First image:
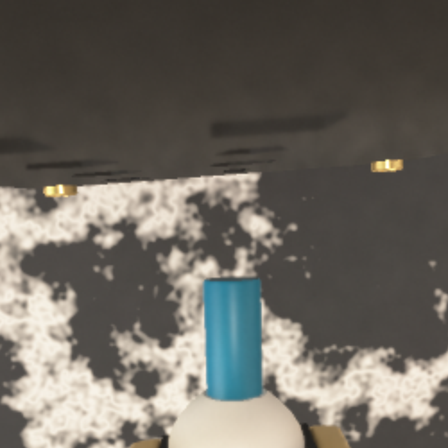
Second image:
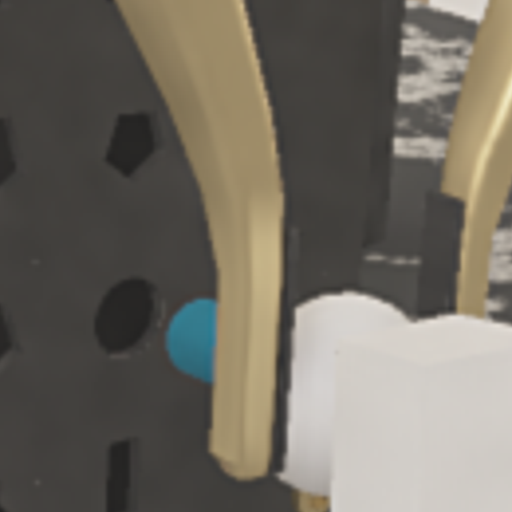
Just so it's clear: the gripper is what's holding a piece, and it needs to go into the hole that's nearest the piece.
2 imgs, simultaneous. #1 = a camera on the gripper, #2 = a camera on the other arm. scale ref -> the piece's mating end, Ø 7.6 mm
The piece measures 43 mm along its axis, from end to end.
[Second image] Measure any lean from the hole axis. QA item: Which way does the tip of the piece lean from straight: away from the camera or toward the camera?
The tip leans 4° away from the camera.
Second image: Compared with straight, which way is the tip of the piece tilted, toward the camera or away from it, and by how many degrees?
Away from the camera, 4°
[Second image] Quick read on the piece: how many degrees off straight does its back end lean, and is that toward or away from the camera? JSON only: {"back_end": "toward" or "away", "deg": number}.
{"back_end": "toward", "deg": 4}
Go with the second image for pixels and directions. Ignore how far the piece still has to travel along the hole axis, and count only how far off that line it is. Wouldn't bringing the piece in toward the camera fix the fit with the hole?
No
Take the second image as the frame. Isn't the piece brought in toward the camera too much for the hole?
Yes
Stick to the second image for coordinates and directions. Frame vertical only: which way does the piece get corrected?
Toward the bottom
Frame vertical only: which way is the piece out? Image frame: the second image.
Toward the top
